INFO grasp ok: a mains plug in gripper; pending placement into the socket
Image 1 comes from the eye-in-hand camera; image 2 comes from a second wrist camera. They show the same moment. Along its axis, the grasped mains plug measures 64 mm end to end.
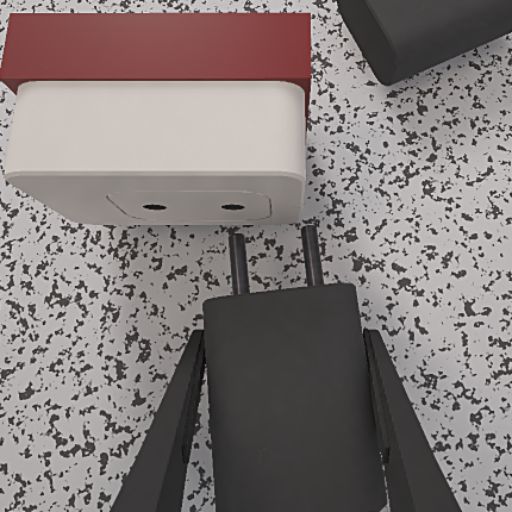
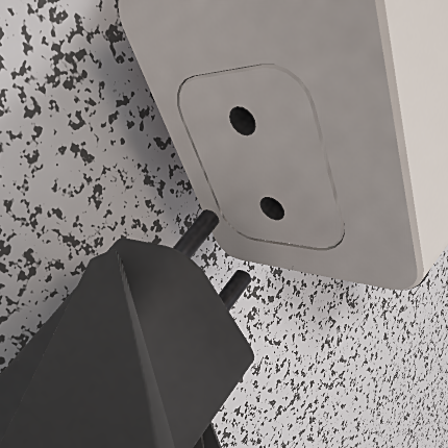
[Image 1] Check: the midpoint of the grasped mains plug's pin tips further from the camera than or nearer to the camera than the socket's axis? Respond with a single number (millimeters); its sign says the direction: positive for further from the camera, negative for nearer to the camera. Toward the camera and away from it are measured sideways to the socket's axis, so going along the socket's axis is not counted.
11
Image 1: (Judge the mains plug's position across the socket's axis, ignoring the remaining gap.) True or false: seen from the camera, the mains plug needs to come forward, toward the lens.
True
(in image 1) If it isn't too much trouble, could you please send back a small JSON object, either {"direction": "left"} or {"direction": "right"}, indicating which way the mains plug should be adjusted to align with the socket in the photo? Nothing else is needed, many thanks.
{"direction": "left"}
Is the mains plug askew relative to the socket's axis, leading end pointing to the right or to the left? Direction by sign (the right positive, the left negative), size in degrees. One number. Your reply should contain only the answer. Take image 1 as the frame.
-6
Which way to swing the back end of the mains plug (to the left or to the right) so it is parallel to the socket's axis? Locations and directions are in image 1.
left
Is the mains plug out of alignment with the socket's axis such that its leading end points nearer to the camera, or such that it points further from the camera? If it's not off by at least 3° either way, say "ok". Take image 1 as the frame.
ok
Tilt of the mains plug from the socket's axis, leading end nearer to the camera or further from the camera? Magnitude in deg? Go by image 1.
1° further
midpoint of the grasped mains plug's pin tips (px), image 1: (272, 230)
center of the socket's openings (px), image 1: (194, 207)
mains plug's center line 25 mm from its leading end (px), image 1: (283, 329)
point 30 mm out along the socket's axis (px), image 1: (187, 336)
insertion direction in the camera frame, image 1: [0.00, -0.95, 0.32]
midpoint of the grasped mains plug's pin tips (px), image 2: (229, 246)
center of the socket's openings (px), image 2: (258, 167)
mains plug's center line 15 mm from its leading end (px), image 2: (191, 295)
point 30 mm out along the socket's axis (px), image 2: (155, 269)
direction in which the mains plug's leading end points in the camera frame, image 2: [0.60, -0.75, 0.27]
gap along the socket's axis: 3 mm
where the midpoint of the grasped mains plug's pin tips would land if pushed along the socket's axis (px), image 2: (237, 237)
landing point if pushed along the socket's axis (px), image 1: (272, 218)
